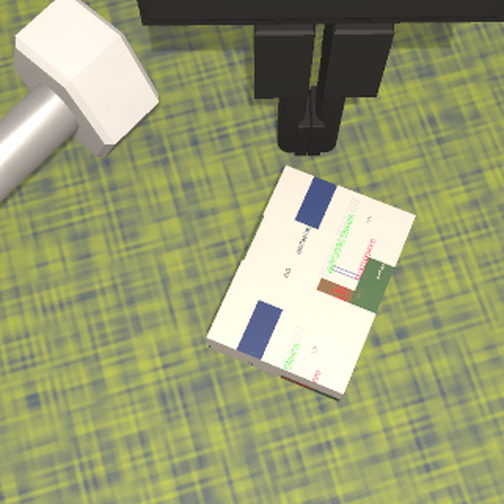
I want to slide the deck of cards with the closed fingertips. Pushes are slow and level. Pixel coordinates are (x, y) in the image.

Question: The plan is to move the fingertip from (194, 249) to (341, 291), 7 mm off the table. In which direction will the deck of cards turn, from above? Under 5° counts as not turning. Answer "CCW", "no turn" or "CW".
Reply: no turn
